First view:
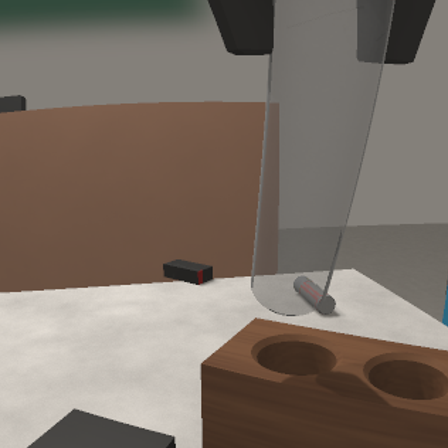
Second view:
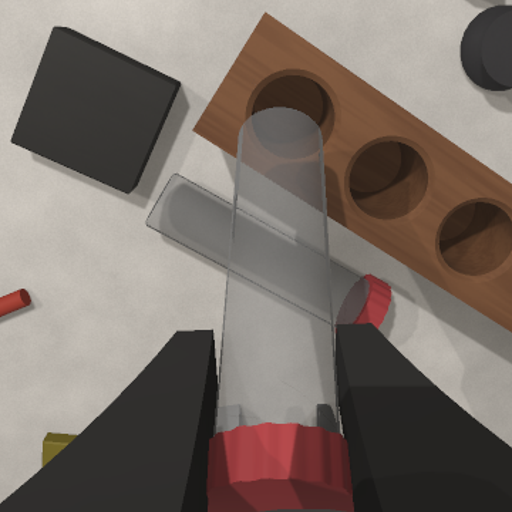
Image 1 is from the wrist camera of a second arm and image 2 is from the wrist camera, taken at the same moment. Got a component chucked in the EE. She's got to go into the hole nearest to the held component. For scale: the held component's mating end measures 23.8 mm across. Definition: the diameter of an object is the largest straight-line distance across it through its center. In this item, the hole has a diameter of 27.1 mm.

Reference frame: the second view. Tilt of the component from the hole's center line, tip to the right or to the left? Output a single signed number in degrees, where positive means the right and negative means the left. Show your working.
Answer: Tip at [280, 139]
50 mm back along its center line: [278, 279]
If it were straight, that would be at [286, 172]
The difference has a component of 8.1 px to the left
At about 4.6 px/mm, that's 8.1 / 4.6 = 1.8 mm
Its rear end leans asin(1.8 / 50) = 2° that way, so its tip points to the right
So: +2
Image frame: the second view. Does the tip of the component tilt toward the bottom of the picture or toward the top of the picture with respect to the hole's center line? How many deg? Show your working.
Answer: Tip at [280, 139]
50 mm back along its center line: [278, 279]
If it were straight, that would be at [286, 172]
The difference has a component of 116.0 px toward the bottom of the picture
At about 4.41 px/mm, that's 116.0 / 4.41 = 26.3 mm
Its rear end leans asin(26.3 / 50) = 32° that way, so its tip points toward the top of the picture
So: 32° up
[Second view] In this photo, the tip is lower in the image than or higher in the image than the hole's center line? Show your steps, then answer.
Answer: Tip at [280, 139], hole at [293, 118]
Gap along the axis ≈ 24.5 mm
Pushed straight in, it lands at [278, 128]
Its miss has a component of 10.1 px toward the bottom of the picture
Scale that way ≈ 3.13 px/mm
Offset = 10.1 / 3.13 = 3.2 mm
So: Lower
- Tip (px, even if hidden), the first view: [289, 286]
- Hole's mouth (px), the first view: [297, 352]
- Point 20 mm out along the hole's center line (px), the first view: [300, 296]
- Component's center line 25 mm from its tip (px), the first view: [300, 227]
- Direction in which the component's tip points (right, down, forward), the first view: [0.02, 0.67, 0.74]
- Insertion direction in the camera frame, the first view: [0.02, 0.96, 0.28]
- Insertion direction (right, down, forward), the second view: [-0.07, -0.27, 0.96]
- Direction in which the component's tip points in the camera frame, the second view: [-0.02, -0.74, 0.67]
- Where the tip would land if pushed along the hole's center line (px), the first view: [285, 358]
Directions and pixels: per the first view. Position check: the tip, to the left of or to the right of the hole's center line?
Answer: Left
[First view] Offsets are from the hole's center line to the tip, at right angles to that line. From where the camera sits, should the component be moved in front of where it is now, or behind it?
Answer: behind
